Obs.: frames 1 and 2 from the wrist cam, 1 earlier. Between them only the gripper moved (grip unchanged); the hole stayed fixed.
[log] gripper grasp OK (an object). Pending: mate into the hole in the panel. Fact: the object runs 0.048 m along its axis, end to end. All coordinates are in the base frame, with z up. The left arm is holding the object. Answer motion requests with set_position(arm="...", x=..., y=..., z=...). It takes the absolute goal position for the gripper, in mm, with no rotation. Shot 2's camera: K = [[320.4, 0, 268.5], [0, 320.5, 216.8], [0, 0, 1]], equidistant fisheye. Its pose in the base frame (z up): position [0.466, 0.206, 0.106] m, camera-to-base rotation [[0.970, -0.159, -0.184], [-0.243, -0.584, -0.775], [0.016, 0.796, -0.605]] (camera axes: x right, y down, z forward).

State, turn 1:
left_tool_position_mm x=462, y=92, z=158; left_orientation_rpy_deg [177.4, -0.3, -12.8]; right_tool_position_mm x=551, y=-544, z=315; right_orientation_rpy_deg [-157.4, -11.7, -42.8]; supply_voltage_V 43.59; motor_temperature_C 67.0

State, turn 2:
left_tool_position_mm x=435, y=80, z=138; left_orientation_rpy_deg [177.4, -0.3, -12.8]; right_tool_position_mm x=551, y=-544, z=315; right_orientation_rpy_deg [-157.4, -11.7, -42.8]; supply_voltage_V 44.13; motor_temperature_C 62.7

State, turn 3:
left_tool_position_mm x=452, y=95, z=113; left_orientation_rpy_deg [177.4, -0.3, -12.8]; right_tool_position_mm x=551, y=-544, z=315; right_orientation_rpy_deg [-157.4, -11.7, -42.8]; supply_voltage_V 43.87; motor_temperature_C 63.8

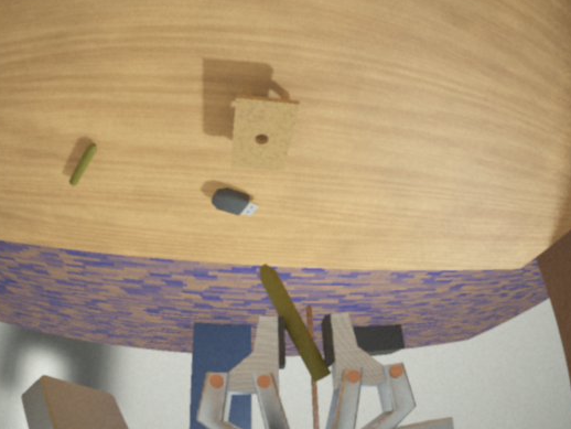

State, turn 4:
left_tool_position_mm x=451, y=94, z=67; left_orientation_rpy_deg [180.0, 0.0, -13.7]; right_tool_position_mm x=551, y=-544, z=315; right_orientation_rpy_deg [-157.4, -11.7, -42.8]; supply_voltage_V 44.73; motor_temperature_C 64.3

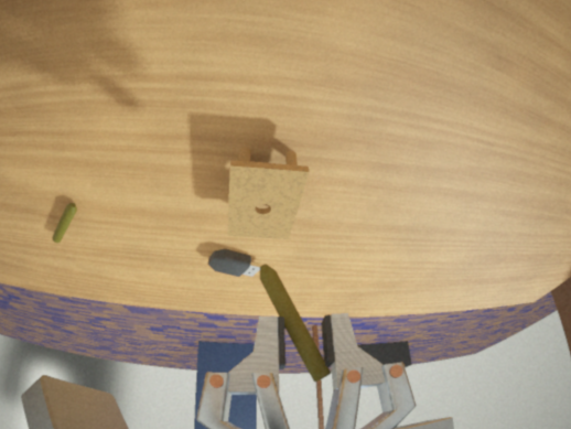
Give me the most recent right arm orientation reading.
[-157.4, -11.7, -42.8]
